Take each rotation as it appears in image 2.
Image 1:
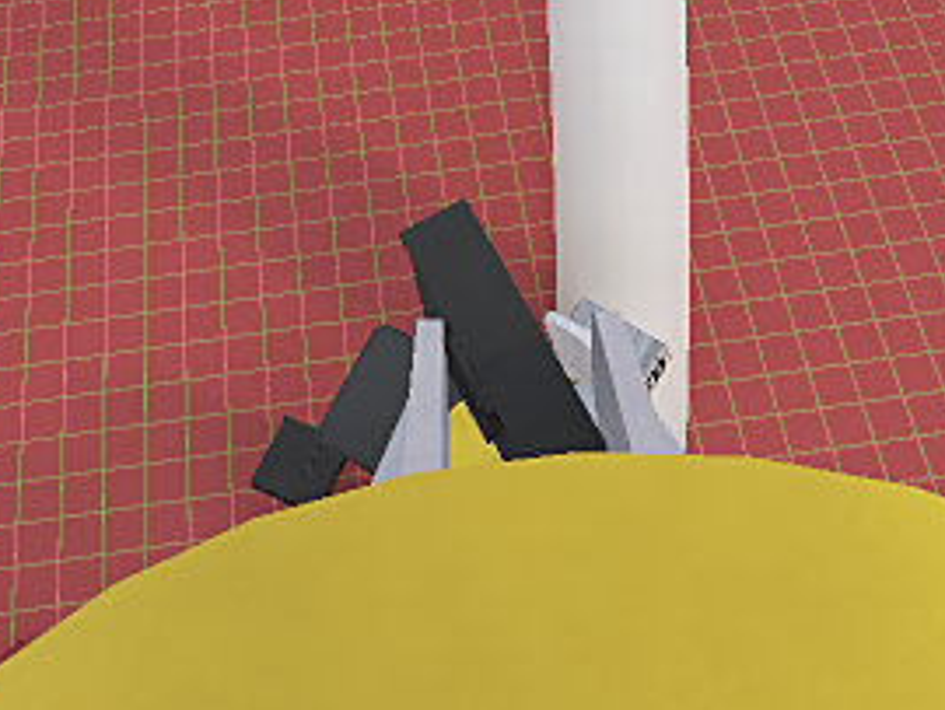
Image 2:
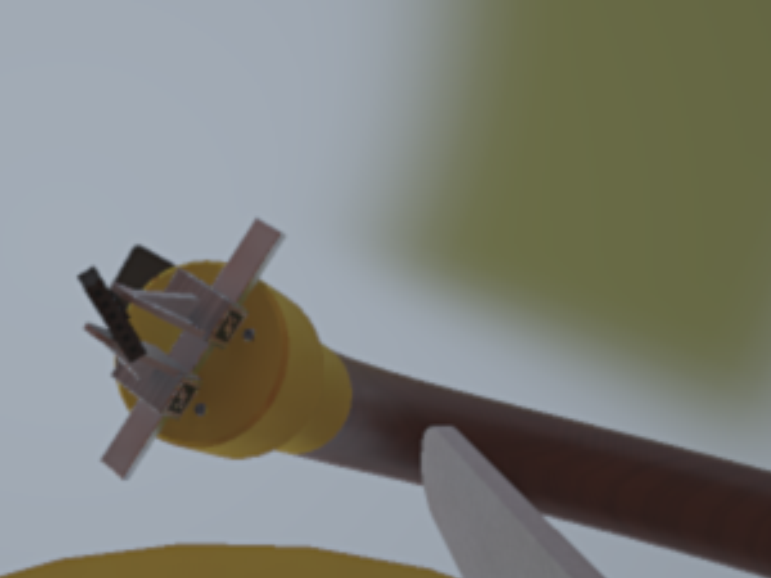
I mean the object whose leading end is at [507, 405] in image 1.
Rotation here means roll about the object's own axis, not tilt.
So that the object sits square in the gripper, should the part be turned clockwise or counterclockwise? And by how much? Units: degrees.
counterclockwise, 25.8°
